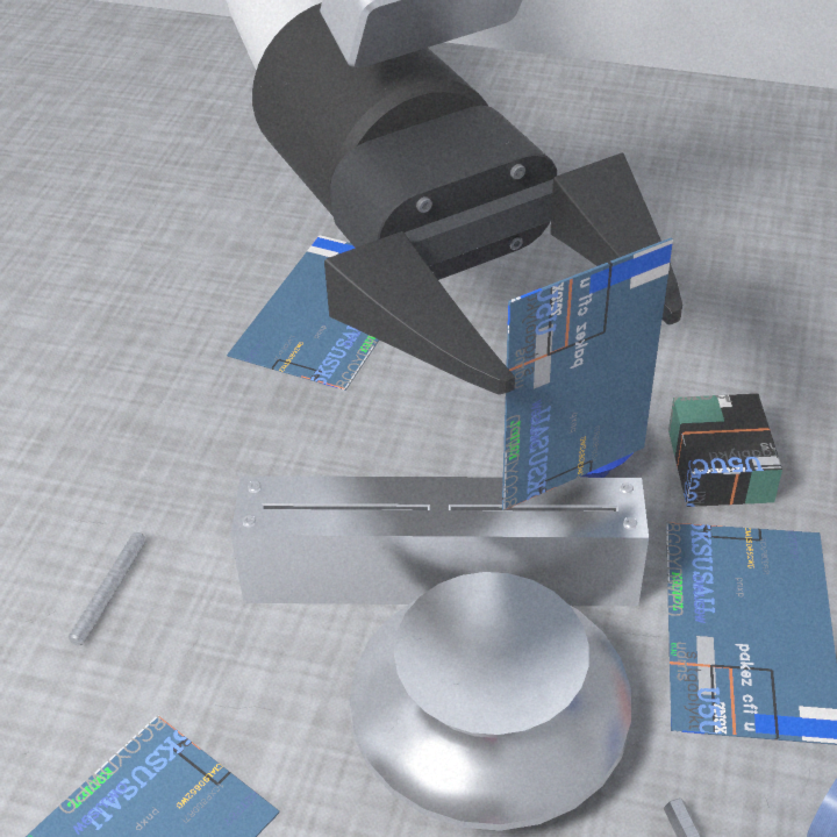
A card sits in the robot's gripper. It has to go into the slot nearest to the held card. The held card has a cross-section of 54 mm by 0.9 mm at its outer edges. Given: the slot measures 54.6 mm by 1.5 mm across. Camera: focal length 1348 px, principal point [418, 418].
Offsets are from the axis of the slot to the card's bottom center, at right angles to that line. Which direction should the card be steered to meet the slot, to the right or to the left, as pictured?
It should be steered to the left.
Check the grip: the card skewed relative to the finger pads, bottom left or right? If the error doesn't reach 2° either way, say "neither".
neither
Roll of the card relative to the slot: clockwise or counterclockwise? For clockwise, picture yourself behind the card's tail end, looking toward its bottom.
Counterclockwise
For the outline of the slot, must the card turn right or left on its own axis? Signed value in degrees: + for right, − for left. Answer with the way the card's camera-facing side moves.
-30.7
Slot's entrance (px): [533, 507]
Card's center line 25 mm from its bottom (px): [579, 423]
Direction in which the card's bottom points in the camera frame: [0.02, 0.70, 0.71]
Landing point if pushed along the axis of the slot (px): [571, 507]
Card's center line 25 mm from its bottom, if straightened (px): [579, 423]
